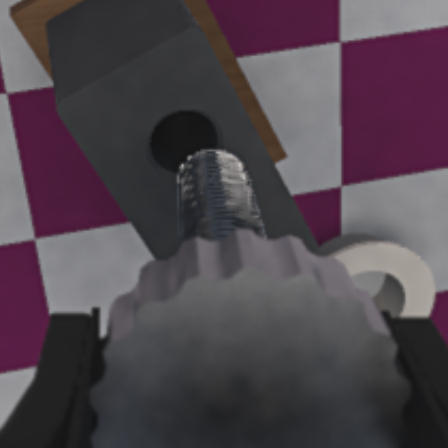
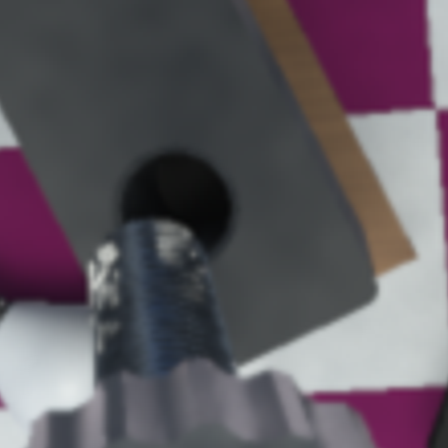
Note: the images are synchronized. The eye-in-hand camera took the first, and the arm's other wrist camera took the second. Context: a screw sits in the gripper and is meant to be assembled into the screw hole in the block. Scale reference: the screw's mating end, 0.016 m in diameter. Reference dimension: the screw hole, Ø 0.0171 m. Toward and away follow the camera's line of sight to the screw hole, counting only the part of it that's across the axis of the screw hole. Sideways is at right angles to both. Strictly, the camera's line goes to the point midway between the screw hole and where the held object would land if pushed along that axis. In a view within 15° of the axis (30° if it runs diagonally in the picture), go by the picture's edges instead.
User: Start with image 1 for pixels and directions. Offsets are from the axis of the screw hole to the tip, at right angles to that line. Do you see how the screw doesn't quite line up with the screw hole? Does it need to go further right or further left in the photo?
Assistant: It needs to go further left.
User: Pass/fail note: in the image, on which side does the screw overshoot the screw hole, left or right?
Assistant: Right
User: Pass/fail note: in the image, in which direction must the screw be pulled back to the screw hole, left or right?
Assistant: Left
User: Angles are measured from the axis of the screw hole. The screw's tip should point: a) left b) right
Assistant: a
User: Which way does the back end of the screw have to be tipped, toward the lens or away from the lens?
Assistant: Away from the lens
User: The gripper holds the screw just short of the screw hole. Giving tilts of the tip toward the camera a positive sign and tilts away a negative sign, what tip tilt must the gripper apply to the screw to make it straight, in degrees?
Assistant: +12.8°
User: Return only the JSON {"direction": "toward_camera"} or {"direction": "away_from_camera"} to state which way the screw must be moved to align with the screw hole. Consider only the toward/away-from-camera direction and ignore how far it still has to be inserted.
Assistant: {"direction": "away_from_camera"}
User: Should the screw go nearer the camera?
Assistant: No
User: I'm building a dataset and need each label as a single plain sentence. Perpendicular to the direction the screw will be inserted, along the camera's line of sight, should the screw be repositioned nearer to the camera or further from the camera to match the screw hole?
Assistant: It should be repositioned further from the camera.
